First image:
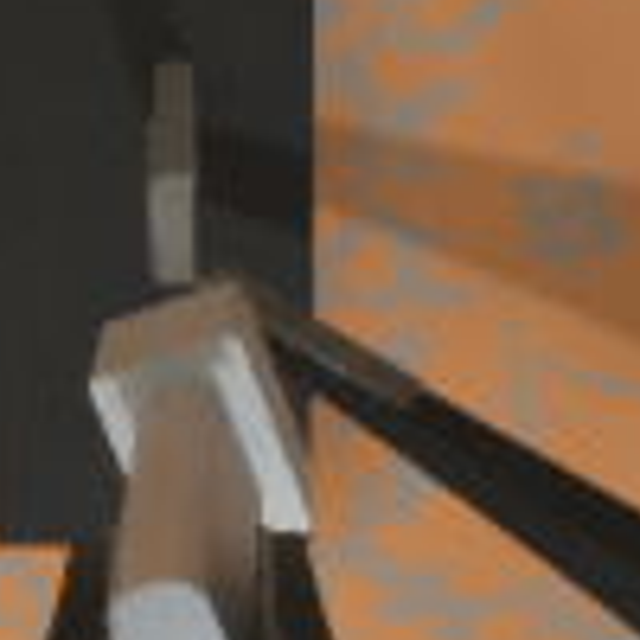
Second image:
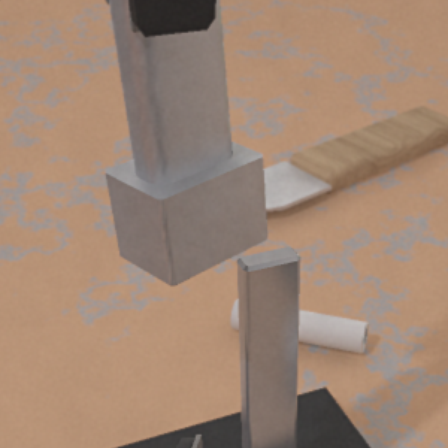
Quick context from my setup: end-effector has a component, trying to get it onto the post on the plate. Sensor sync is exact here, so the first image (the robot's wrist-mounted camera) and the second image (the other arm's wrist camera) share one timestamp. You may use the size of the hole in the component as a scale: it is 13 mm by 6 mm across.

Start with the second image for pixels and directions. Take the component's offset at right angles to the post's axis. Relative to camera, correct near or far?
Far
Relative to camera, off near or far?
Near
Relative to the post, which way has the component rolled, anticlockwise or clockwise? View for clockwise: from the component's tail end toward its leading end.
Anticlockwise
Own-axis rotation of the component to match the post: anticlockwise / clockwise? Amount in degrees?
19.9° clockwise
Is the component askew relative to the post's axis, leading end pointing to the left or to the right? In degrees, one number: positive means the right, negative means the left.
+2.8
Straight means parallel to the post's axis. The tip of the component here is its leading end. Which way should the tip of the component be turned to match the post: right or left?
Left
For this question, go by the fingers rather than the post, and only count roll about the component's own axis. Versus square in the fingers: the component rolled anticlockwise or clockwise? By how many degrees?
19.9° anticlockwise
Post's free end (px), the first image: x=173, y=233
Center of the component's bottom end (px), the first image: x=206, y=395
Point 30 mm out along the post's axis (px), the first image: x=173, y=319
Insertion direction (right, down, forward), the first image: [0.01, -0.33, 0.94]
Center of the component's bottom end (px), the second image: x=195, y=247
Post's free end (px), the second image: x=268, y=256
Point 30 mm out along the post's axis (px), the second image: x=268, y=107
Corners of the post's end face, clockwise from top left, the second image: x=239, y=257, x=290, y=246, x=297, y=255, x=247, y=266
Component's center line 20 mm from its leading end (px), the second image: x=182, y=142
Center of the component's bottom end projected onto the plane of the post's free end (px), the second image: x=197, y=282
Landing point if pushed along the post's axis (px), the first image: x=205, y=372
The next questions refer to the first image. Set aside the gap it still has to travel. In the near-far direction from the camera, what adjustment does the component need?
Move it nearer the camera.
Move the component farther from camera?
No
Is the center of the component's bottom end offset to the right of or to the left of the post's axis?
Right
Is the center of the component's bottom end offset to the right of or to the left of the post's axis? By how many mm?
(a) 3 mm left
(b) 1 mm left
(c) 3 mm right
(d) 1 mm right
c
